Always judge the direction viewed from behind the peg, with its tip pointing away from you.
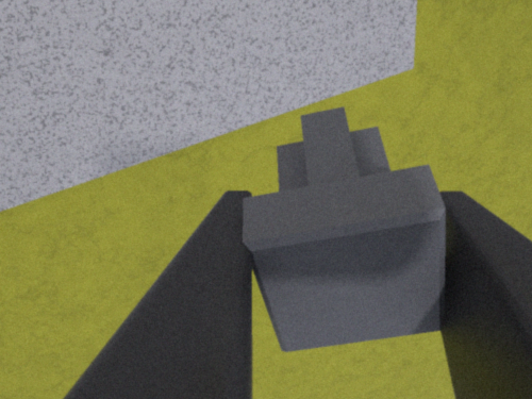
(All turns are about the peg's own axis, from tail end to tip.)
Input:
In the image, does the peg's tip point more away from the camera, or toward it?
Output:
Away

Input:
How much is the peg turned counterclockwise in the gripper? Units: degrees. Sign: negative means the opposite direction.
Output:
14
